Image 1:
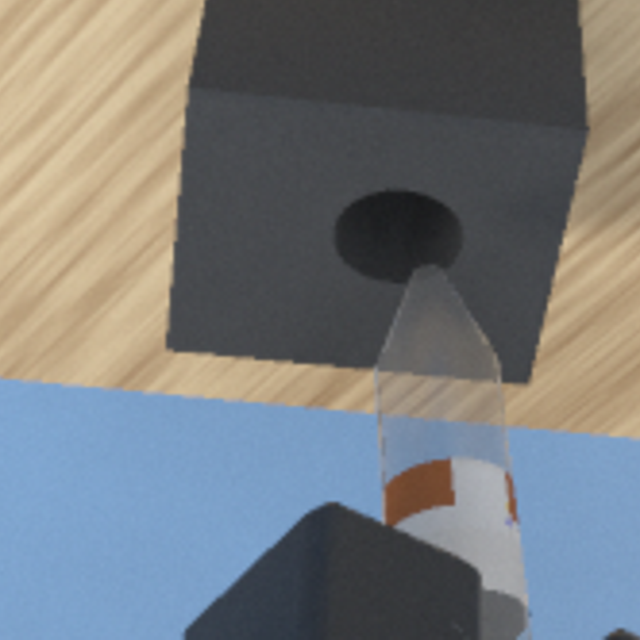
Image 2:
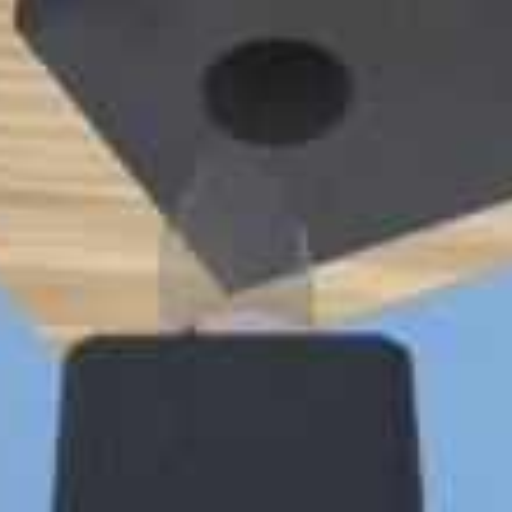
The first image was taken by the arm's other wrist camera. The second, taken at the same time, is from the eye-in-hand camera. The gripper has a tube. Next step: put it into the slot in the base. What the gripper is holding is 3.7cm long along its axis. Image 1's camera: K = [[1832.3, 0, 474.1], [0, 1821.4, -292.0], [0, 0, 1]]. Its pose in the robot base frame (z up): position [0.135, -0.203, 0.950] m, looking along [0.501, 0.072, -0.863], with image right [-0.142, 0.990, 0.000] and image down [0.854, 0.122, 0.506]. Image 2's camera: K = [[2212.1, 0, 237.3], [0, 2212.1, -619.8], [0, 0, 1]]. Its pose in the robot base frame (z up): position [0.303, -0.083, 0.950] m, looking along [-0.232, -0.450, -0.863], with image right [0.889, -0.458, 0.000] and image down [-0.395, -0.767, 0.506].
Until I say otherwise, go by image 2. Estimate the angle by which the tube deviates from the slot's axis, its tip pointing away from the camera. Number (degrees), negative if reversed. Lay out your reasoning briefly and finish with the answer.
If it were straight, the tube would be seen about 50° from end-on
It's seen about 41° from end-on
Its rear end leans 50 - 41 = 9° toward the camera, so its tip points away from the camera
Final answer: 9
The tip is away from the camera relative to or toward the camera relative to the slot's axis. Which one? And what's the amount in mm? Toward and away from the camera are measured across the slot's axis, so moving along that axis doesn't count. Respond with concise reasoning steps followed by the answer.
Image 2: tip at (227, 155), slot at (277, 93)
Image 1: tip at (428, 274), slot at (398, 237)
Let g be the gap along the axis, d the offset away from image 2's camera, and s the offset to the right in image 2
s ≈ -3.4 mm
In image 2 it looks 4.0 mm out along the axis: 0.75 g + 0.67 d + 0.01 s = 4.0
In image 1 it looks 2.7 mm out along the axis: 0.73 g - 0.36 d + 0.58 s = 2.7
Solving: g = 6.0 mm, d = -0.7 mm
Final answer: toward, 0.7 mm
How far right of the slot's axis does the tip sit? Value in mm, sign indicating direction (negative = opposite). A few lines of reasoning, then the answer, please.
Tip at (227, 155), slot at (277, 93)
Gap along the axis ≈ 6.1 mm
Pushed straight in, it lands at (228, 85)
Its miss has a component of 48.8 px left
Scale that way ≈ 14.23 px/mm
Offset = 48.8 / 14.23 = 3.4 mm
Final answer: -3.4
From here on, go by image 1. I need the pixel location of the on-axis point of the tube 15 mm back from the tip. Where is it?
(443, 448)
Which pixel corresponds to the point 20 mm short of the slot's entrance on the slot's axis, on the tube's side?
(388, 441)
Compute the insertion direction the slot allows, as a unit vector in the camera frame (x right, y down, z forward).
[0.00, -0.51, 0.86]
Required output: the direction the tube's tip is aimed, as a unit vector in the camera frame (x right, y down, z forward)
[-0.10, -0.61, 0.79]
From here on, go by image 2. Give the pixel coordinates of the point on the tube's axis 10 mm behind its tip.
(234, 264)
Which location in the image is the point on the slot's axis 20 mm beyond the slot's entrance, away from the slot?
(281, 343)
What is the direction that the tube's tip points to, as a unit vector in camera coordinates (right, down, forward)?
[-0.05, -0.37, 0.93]
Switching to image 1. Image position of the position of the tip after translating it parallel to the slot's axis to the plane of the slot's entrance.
(429, 217)
